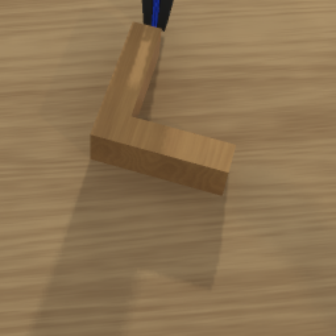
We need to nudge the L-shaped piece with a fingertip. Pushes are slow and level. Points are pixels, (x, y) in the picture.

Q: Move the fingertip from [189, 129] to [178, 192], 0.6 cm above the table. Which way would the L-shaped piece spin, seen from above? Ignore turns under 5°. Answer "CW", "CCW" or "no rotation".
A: CW

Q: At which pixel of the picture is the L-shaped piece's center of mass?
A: [147, 118]

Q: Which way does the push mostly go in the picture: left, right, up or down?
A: down
